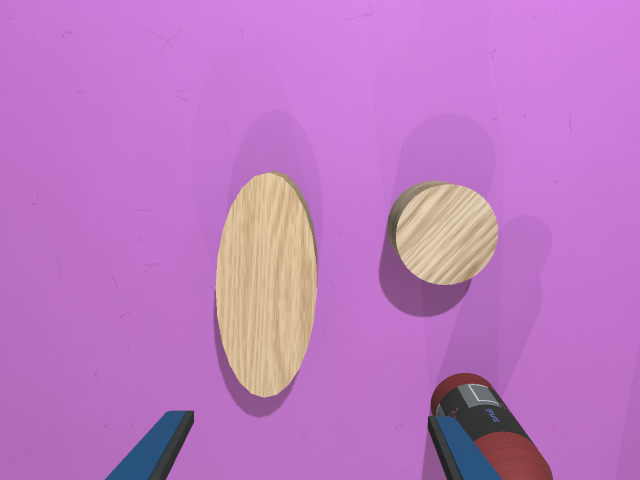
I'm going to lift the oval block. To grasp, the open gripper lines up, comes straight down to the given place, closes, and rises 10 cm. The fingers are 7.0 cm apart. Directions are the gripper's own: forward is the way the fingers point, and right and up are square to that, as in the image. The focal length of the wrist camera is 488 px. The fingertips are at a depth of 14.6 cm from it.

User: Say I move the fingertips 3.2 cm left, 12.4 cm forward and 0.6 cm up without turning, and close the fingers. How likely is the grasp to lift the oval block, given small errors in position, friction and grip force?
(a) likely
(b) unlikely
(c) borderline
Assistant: c
